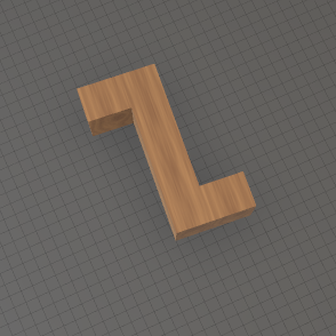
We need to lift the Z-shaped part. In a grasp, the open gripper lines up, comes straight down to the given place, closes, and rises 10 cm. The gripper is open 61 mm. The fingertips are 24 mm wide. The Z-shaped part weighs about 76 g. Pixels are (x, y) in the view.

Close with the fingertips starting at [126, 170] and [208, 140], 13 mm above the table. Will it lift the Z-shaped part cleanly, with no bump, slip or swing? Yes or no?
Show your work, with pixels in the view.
Way in: clear.
The fingers overlap it by 16 mm from their tips.
Width at the pads: 24 mm
Once gripped, the pads press on it head-on.
Weight: about 76 g
Center of mass: [165, 153], 2 mm horizontally from the middle of where it's gripped
The pads can hold that.
Answer: Yes
